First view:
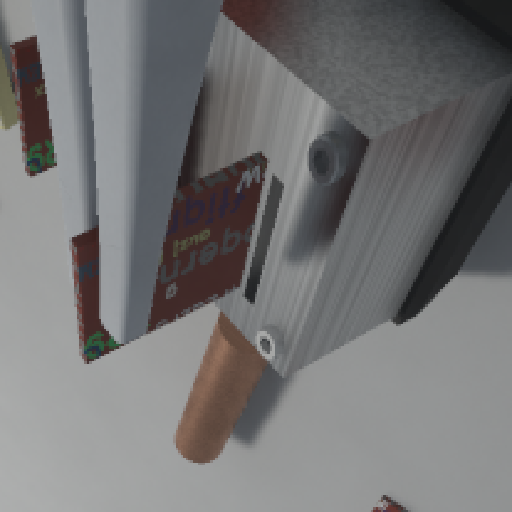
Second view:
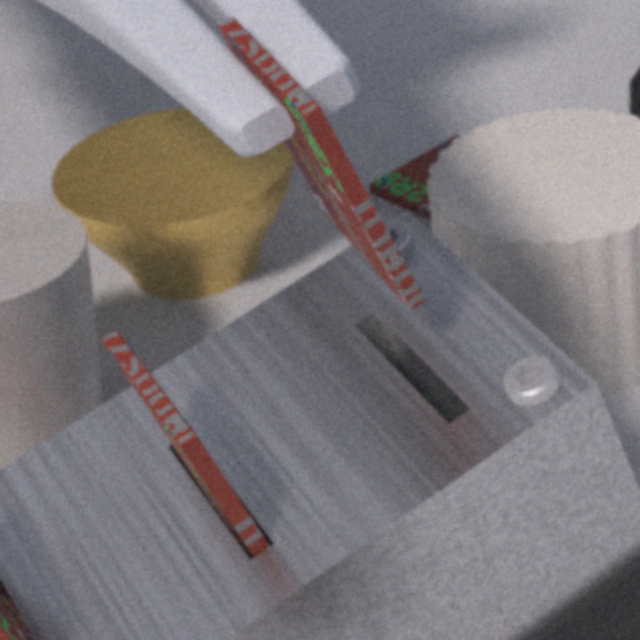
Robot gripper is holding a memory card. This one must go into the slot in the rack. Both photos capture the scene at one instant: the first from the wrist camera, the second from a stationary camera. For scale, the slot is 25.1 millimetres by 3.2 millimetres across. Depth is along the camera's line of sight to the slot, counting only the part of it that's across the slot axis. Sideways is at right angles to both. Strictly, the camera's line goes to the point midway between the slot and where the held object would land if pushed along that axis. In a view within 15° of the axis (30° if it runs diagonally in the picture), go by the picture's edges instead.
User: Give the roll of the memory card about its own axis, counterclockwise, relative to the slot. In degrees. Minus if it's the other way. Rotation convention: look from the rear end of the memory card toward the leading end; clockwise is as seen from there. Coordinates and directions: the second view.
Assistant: -2
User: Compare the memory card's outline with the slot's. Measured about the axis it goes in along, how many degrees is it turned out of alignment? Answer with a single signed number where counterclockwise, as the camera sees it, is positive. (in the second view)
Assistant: -2 degrees
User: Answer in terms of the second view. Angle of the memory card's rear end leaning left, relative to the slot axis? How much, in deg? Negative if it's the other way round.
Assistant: 2
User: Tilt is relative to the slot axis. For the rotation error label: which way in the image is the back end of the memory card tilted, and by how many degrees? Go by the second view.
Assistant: Left, 2°
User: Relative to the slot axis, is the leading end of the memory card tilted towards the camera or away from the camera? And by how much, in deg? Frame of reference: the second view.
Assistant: away, 3 degrees
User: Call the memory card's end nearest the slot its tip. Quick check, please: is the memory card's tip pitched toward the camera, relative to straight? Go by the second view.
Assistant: No
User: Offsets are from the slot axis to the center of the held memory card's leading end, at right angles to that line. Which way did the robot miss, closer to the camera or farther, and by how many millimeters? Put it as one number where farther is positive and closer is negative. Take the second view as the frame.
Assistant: +11 mm
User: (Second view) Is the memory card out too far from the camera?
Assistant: Yes
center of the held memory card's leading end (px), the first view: (250, 226)
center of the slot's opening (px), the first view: (262, 246)
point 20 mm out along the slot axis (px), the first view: (172, 290)
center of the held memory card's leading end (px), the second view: (375, 257)
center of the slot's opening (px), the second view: (410, 365)
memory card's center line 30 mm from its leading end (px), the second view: (274, 77)
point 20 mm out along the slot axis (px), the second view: (350, 247)
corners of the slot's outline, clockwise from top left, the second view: (354, 325), (374, 311), (470, 408), (448, 424)
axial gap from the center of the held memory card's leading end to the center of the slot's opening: 9 mm
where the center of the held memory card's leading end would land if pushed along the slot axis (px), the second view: (399, 306)
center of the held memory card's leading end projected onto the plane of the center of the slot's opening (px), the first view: (292, 205)
